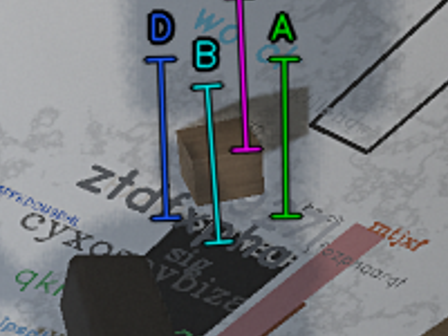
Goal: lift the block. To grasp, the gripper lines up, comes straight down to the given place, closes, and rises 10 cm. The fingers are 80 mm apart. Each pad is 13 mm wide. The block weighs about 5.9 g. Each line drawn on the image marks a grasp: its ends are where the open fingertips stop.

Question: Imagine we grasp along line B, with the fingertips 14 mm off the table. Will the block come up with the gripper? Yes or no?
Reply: Yes
